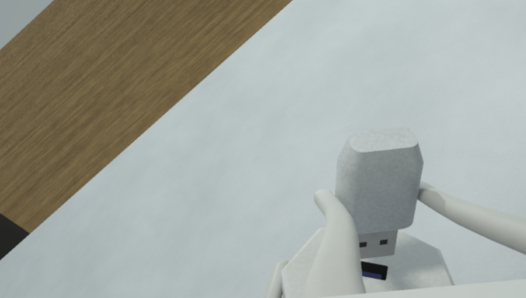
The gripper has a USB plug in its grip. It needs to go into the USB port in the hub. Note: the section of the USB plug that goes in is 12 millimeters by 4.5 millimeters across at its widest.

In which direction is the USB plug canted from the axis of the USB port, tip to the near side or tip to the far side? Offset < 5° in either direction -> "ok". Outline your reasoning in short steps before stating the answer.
If it were straight, the USB plug would be seen about 39° from end-on
It's seen about 41° from end-on
Its back end leans 41 - 39 = 2° to the far side, so its tip points to the near side
=> ok

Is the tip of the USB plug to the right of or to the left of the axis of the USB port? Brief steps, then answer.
Tip at [368, 251], USB port at [363, 268]
Gap along the axis ≈ 8.7 mm
Pushed straight in, it lands at [367, 272]
Its miss has a component of 4.0 px right
Scale that way ≈ 3.84 px/mm
Offset = 4.0 / 3.84 = 1.0 mm
=> Right

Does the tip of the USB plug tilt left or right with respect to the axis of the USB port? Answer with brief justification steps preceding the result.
Tip at [368, 251]
30 mm back along its center line: [379, 163]
If it were straight, that would be at [375, 166]
The difference has a component of 4.4 px right
At about 4.5 px/mm, that's 4.4 / 4.5 = 1.0 mm
Its back end leans asin(1.0 / 30) = 2° that way, so its tip points left
=> Left

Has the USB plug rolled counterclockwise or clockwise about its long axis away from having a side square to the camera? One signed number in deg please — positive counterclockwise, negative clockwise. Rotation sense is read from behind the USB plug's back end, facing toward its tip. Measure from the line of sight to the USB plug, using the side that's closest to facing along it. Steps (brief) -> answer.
Across its tip, its midline runs from [346, 254] to [391, 248]
Square to the camera, that would run from [345, 247] to [392, 255]
So it's rolled about 21° counterclockwise
=> 21

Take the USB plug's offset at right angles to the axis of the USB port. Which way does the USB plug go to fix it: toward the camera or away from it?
Away from the camera, 1.1 mm.

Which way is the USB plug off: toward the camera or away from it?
Toward the camera, 1.1 mm.

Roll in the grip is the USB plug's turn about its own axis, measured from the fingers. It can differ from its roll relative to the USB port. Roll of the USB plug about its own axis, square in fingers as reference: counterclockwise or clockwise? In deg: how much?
Counterclockwise, 2°

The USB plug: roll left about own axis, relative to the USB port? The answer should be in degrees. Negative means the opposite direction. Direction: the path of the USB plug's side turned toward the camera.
-24

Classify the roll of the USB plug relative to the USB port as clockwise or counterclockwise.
Counterclockwise
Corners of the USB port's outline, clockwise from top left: [342, 257], [388, 266], [385, 280], [339, 271]
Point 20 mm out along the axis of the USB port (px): [367, 218]
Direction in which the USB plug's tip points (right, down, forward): [0.03, 0.80, 0.60]
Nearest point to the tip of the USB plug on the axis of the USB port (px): [365, 247]
